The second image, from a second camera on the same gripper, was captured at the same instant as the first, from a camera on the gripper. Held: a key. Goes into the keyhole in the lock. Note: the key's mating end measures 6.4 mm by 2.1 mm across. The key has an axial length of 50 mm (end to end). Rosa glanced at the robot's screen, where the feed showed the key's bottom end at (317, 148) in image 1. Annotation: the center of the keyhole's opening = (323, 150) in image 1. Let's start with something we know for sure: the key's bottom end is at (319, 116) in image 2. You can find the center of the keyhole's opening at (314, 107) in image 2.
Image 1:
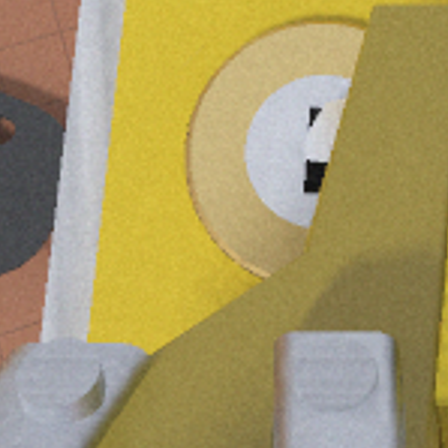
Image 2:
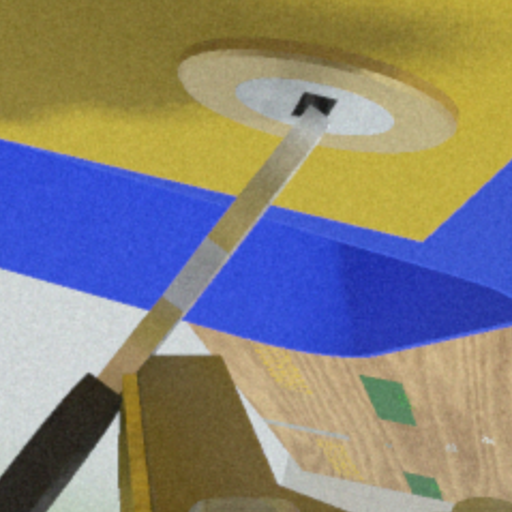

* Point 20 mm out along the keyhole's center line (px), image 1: (349, 104)
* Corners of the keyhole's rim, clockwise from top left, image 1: (310, 106), (343, 109), (336, 195), (303, 193)
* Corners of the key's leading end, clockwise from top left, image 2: (310, 104), (332, 121), (328, 128), (306, 112)
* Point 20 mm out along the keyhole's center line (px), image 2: (255, 357)
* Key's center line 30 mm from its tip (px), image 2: (82, 422)
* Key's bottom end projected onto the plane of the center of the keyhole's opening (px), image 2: (321, 109)
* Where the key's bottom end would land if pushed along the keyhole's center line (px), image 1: (316, 149)

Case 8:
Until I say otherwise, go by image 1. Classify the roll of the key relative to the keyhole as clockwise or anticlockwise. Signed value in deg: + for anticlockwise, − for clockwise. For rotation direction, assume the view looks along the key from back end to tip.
+1.1

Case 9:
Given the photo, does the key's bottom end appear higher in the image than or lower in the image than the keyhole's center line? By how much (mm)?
0 mm

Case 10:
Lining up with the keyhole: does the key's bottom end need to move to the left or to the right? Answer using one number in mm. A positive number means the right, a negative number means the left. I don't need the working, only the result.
+1

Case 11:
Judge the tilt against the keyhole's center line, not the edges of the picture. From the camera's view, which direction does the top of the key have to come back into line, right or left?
Left

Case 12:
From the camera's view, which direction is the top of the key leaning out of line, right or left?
Right

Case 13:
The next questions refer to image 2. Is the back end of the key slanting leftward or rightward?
It slants leftward.

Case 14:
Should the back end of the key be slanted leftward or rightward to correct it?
It should be slanted rightward.
